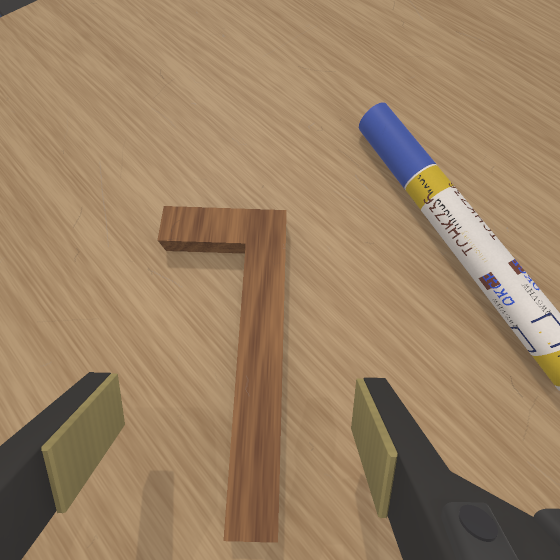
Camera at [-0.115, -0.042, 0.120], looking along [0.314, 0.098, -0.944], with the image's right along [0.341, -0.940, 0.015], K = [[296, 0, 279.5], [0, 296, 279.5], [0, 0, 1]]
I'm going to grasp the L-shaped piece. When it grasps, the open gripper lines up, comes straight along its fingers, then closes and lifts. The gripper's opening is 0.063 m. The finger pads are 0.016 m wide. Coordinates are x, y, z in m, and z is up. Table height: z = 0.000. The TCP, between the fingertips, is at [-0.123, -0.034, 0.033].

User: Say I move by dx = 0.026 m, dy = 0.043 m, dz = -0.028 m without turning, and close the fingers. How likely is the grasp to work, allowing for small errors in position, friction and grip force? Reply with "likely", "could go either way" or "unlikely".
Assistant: unlikely
